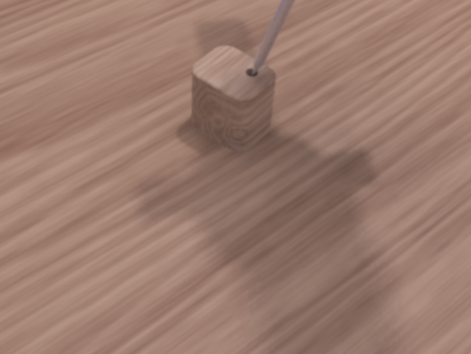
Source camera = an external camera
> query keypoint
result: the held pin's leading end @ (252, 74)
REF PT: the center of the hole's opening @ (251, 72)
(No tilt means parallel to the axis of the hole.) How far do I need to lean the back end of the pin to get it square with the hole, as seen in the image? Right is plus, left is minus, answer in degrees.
-17°
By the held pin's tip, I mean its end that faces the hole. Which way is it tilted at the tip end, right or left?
left
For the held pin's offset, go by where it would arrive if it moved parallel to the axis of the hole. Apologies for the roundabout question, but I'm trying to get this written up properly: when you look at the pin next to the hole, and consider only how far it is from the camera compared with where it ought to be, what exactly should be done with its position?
Move it farther from the camera
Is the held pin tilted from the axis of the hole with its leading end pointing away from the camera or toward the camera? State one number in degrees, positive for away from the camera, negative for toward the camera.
-3
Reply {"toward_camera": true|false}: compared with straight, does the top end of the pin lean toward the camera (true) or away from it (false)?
{"toward_camera": false}
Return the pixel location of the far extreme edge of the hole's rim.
(252, 68)
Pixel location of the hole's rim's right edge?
(258, 73)
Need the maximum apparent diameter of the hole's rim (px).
13 px
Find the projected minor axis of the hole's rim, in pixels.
8 px
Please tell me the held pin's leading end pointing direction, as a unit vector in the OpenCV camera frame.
[-0.38, 0.68, 0.63]
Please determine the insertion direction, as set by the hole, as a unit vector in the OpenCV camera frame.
[-0.09, 0.69, 0.71]
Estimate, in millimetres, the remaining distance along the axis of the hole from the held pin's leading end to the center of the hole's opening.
1.4 mm
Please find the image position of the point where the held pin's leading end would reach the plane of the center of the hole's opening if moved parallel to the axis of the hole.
(252, 76)
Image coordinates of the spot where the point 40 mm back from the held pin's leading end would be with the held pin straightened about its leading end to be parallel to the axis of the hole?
(258, 8)
